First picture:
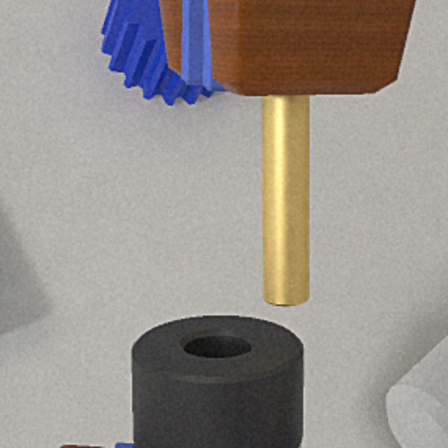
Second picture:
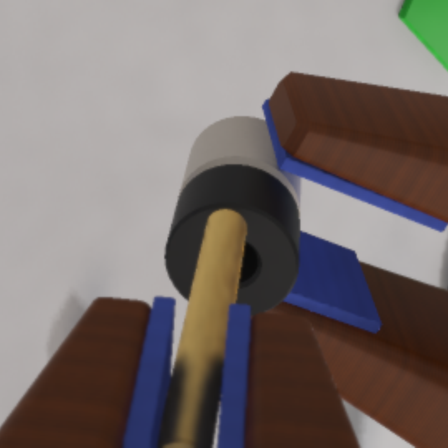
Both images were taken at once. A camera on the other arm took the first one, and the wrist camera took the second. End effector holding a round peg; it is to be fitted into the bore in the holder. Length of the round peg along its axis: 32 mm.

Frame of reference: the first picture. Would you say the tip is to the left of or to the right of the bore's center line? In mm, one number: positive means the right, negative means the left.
6.6

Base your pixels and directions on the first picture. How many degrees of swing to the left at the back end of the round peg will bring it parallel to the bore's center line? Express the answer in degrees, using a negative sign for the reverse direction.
0

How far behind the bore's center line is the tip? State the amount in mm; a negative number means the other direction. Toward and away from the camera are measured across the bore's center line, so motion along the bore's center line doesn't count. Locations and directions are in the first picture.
3.4

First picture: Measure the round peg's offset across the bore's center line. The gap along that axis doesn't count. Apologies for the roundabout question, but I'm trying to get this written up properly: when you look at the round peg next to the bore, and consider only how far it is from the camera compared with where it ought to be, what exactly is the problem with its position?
It's too far from the camera
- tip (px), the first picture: [285, 300]
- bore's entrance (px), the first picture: [218, 342]
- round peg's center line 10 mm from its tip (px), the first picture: [285, 199]
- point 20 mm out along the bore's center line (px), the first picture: [217, 133]
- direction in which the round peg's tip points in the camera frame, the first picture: [0.00, 0.99, 0.12]
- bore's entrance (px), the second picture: [231, 263]
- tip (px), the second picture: [226, 225]
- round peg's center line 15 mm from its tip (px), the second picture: [209, 316]
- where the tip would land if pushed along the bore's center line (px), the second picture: [229, 210]
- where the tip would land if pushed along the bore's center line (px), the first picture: [285, 330]
